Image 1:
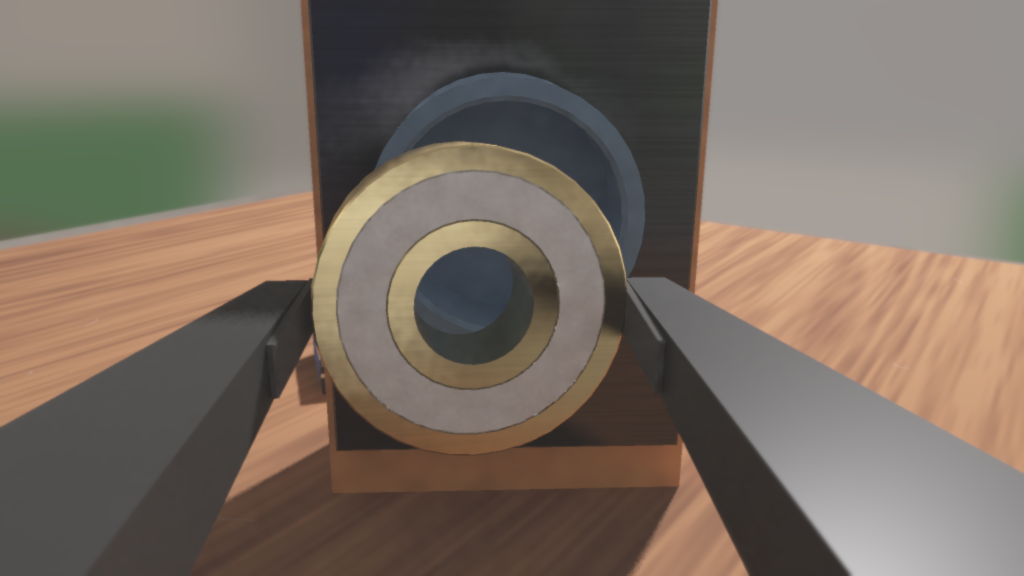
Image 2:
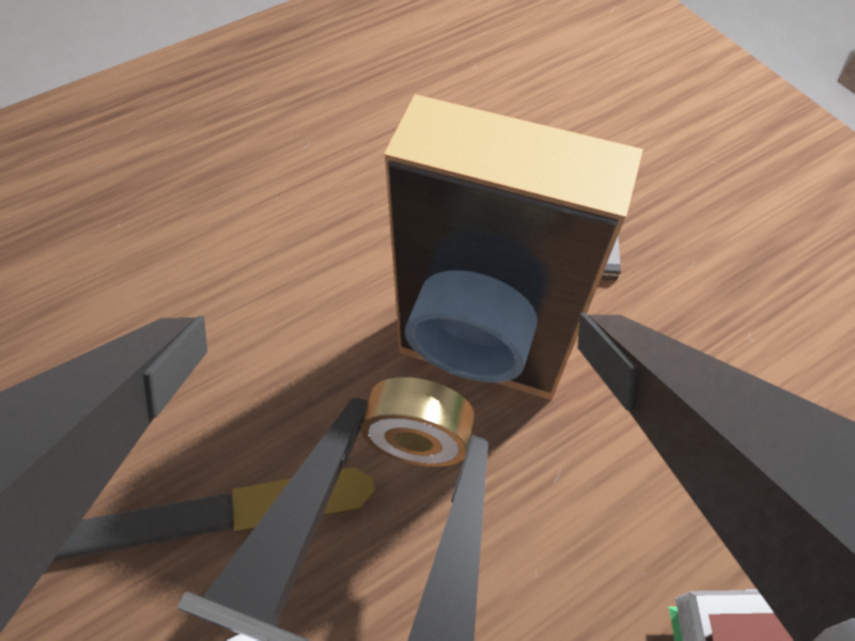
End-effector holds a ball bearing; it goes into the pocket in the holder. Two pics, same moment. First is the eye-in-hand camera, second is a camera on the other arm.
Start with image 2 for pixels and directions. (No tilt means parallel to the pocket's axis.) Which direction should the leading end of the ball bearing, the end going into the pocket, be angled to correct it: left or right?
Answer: right
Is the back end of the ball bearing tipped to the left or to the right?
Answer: right
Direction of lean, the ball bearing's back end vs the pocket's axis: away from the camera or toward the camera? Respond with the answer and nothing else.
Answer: toward
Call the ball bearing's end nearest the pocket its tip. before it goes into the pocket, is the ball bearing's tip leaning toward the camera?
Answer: no
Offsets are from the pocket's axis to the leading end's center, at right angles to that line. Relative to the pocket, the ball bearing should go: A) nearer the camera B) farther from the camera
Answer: A
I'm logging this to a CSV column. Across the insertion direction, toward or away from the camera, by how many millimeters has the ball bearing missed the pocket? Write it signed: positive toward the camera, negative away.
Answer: -4.7
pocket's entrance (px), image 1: (506, 220)
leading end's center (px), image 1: (460, 282)
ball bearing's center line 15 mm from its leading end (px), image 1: (473, 304)
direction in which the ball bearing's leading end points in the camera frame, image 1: [-0.17, -0.20, 0.97]
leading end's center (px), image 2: (421, 406)
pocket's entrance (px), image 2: (463, 350)
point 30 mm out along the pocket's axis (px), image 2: (441, 411)
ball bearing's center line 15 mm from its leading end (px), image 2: (414, 438)
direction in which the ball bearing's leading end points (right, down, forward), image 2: [0.21, -0.79, 0.57]
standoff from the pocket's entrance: 28.9 mm
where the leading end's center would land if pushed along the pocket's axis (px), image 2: (444, 348)
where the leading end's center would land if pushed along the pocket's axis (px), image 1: (461, 238)
